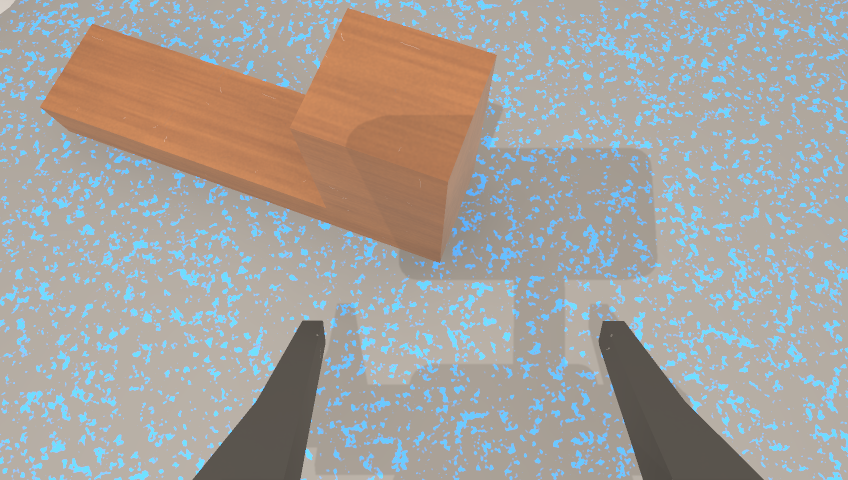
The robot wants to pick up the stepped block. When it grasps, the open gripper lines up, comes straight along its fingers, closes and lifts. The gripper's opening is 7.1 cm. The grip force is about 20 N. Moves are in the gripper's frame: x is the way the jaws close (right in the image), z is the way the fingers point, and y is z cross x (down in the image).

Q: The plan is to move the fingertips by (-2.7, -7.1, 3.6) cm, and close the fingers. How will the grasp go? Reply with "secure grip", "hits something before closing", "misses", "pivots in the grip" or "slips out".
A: slips out

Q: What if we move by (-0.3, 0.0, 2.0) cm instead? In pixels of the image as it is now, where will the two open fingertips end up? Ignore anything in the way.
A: (323, 284) and (573, 284)

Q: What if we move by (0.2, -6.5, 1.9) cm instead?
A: (319, 56) and (636, 56)
